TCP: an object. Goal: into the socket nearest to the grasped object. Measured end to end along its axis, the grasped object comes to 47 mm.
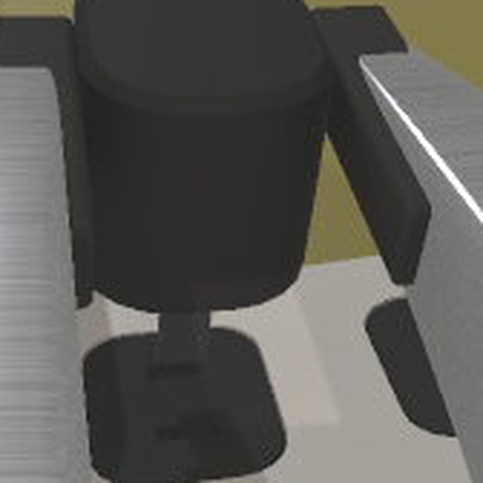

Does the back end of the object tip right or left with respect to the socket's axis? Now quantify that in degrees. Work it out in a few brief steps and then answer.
Leading end at (174, 325)
30 mm back along its center line: (190, 146)
If it were straight, that would be at (167, 131)
The difference has a component of 21.9 px right
At about 8.45 px/mm, that's 21.9 / 8.45 = 2.6 mm
Its back end leans asin(2.6 / 30) = 5° that way, so its leading end points left
Answer: Right, 5 degrees

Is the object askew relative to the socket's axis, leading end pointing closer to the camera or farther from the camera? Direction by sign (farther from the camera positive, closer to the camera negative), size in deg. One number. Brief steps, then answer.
Leading end at (174, 325)
30 mm back along its center line: (190, 146)
If it were straight, that would be at (167, 131)
The difference has a component of 14.2 px closer to the camera
At about 3.99 px/mm, that's 14.2 / 3.99 = 3.6 mm
Its back end leans asin(3.6 / 30) = 7° that way, so its leading end points farther from the camera
Answer: 7

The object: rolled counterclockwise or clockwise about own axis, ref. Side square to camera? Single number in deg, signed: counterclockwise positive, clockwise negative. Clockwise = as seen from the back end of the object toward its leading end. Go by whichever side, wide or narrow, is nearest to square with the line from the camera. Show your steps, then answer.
Across its leading end, its midline runs from (150, 326) to (197, 324)
Square to the camera, that would run from (150, 323) to (197, 327)
So it's rolled about 11° counterclockwise
Answer: 11

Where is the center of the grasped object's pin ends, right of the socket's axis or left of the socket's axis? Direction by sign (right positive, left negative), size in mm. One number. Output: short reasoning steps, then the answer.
Leading end at (174, 325), socket at (179, 399)
Gap along the axis ≈ 9.5 mm
Pushed straight in, it lands at (175, 377)
Its miss has a component of 3.1 px left
Scale that way ≈ 7.41 px/mm
Offset = 3.1 / 7.41 = 0.4 mm
Answer: -0.4

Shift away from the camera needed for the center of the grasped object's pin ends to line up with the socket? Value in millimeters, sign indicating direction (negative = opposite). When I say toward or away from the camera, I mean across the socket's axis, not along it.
-4.8

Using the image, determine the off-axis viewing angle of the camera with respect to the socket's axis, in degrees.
47 degrees

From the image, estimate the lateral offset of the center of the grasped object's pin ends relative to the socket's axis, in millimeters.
4.8 mm
